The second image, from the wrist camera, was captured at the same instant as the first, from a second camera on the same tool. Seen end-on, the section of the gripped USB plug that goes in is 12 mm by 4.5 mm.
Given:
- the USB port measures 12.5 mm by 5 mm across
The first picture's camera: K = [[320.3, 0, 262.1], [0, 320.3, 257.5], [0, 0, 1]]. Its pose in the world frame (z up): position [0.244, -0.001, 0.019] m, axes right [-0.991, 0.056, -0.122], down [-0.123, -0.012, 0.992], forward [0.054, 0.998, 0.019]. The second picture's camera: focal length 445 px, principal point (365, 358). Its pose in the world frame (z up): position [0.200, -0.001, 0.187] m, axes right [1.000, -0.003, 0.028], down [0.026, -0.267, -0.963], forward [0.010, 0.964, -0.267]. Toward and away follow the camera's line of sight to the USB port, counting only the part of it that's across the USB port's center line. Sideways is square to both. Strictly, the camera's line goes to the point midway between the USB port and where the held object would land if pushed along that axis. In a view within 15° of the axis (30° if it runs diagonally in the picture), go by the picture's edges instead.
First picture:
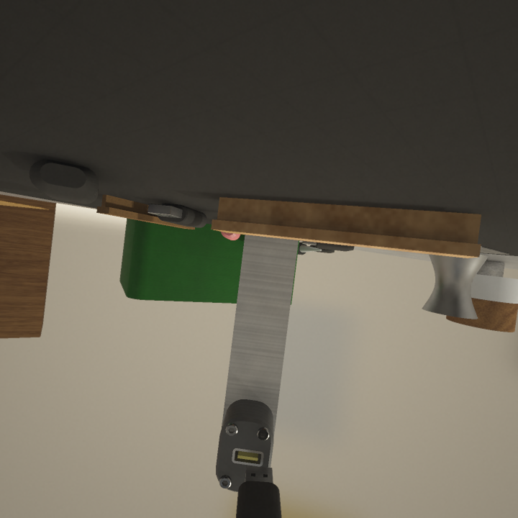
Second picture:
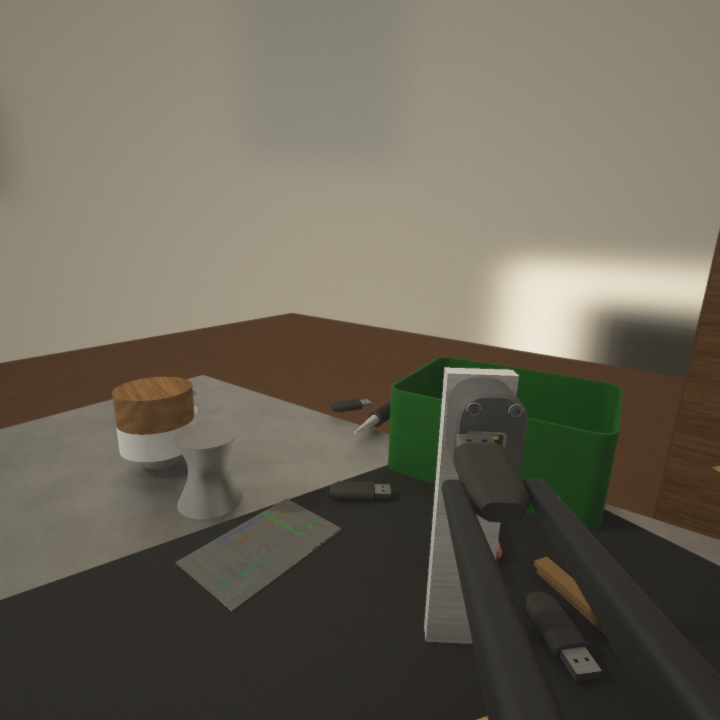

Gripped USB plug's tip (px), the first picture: (258, 471)
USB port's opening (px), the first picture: (247, 457)
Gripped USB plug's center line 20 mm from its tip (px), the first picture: (258, 507)
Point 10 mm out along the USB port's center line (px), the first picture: (246, 471)
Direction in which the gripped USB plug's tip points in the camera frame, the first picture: [-0.01, -0.04, 1.00]
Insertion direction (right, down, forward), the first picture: [0.03, -0.02, 1.00]
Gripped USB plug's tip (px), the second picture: (473, 439)
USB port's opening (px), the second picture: (485, 440)
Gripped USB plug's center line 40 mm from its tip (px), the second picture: (498, 502)
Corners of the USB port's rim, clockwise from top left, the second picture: (469, 433), (503, 435), (502, 447), (468, 446)
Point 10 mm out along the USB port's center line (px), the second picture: (492, 453)
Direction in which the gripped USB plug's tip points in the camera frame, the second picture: [0.07, -0.25, 0.97]
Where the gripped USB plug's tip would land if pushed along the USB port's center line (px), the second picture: (470, 433)
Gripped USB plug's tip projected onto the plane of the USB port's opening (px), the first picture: (259, 464)

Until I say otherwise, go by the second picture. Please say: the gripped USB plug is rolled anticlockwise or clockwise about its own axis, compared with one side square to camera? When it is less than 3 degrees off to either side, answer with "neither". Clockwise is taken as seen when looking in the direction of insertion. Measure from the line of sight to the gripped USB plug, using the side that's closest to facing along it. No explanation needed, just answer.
Clockwise

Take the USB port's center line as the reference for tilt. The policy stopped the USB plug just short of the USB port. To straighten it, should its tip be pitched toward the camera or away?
Its tip should be pitched toward the camera.

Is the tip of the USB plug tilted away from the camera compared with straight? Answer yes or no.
yes

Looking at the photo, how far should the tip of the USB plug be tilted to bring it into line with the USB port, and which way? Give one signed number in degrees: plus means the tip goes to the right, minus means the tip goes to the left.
-2°

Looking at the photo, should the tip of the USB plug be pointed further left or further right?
It should be pointed further left.

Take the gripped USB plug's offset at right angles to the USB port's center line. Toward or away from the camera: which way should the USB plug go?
Away from the camera

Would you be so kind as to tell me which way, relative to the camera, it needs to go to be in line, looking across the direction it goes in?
Away from the camera

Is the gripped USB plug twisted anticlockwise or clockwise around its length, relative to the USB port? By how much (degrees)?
Anticlockwise, 2 degrees

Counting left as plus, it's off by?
3.8 mm

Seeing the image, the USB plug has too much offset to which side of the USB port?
The left

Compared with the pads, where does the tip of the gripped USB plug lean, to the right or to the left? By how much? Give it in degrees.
Right, 4 degrees
